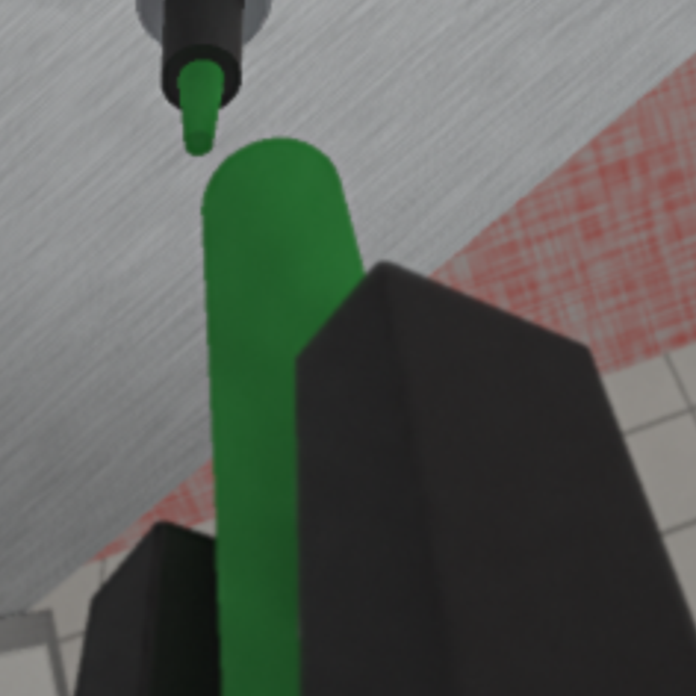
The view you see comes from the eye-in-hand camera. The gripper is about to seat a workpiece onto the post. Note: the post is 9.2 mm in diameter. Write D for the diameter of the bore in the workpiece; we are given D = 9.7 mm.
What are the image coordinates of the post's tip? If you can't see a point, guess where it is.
[198, 143]

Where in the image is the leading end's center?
[272, 201]

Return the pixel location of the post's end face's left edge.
[183, 144]

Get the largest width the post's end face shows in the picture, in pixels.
30 px

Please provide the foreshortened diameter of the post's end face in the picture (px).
25 px

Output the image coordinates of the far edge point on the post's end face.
[199, 156]

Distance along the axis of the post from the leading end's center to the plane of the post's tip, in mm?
8 mm

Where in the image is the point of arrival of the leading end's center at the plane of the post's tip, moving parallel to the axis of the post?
[268, 133]

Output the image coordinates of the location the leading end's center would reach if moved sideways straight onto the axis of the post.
[196, 213]

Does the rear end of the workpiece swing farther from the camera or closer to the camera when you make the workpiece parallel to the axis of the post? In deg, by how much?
Farther, 6.3°

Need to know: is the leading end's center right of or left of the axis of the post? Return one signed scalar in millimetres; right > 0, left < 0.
6

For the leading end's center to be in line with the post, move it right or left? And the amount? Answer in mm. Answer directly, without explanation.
Left, 6 mm

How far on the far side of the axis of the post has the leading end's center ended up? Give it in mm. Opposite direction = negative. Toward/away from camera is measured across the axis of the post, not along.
-1

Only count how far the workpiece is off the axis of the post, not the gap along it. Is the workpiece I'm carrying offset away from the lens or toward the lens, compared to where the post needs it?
It's offset toward the lens.
